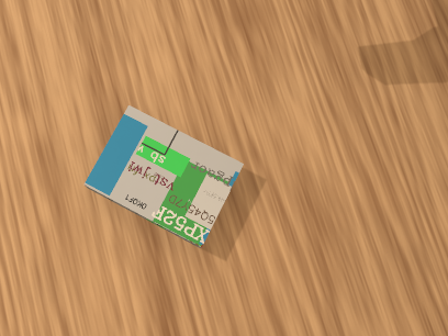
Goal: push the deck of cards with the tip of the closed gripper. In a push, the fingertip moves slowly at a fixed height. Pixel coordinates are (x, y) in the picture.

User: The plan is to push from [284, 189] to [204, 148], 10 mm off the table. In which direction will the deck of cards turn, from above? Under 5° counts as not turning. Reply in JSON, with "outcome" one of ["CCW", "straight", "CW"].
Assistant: {"outcome": "CCW"}
